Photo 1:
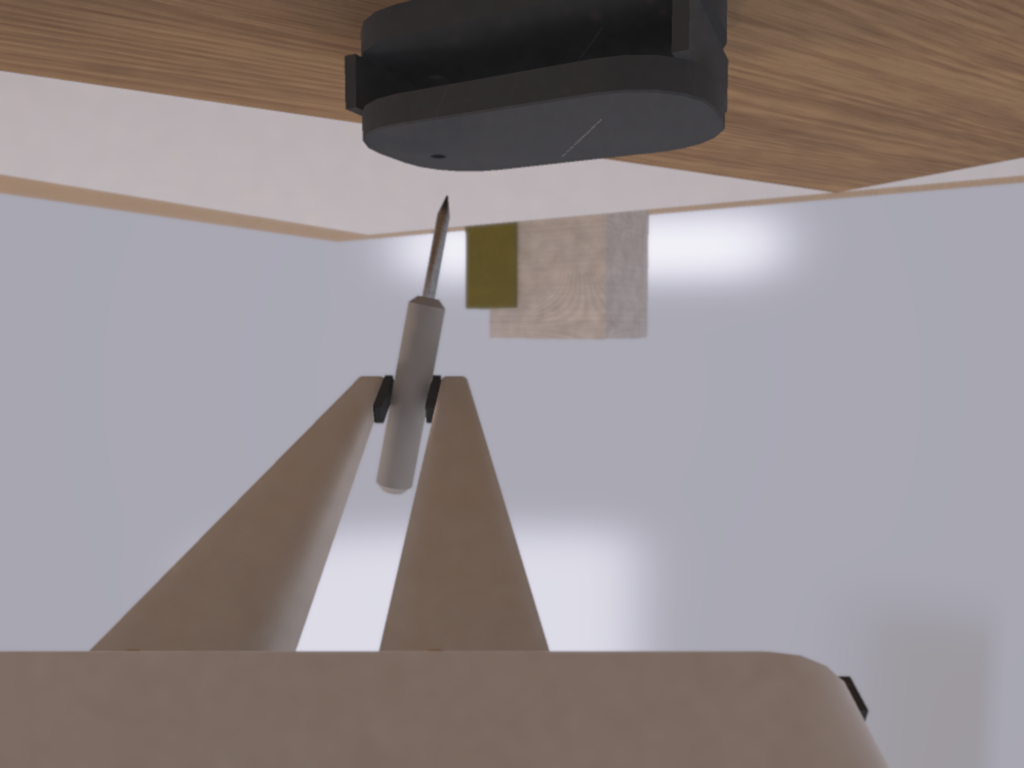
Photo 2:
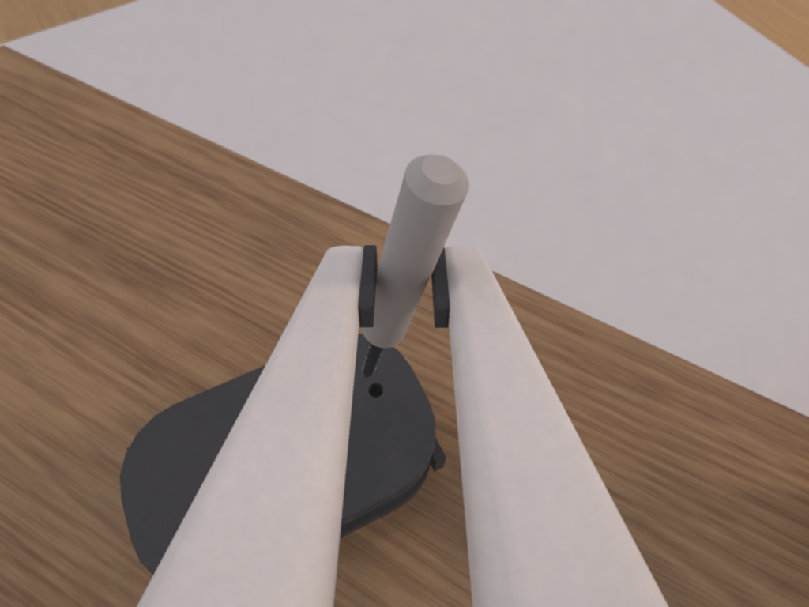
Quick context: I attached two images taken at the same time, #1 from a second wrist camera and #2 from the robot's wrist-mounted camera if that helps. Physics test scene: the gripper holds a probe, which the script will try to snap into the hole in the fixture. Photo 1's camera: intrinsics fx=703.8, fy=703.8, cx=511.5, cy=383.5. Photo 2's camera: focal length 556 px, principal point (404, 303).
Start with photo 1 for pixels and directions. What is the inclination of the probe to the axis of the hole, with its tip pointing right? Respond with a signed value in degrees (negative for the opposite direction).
11
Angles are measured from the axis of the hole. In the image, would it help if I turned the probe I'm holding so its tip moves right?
No
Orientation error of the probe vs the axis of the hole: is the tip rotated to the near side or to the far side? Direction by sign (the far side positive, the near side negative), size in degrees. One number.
-2
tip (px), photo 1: (447, 195)
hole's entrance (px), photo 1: (438, 156)
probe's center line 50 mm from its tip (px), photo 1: (410, 392)
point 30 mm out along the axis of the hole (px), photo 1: (439, 279)
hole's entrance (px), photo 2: (375, 390)
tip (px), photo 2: (366, 376)
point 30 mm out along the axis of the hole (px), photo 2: (370, 343)
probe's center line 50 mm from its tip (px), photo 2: (404, 270)
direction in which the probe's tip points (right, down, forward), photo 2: [-0.20, 0.49, 0.85]
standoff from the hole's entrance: 0.0094 m
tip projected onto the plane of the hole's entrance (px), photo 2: (368, 389)
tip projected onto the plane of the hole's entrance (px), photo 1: (446, 156)
